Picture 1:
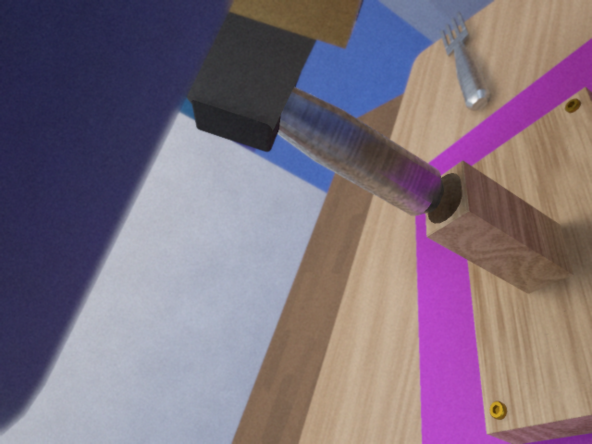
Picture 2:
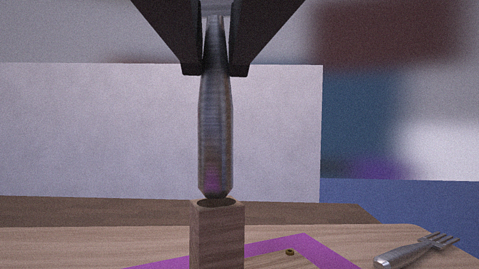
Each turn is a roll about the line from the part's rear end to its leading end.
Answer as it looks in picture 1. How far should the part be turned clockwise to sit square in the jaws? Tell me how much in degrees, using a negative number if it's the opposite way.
-12.6

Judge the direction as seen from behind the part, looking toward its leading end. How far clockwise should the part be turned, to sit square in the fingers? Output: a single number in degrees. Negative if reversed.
-12.6
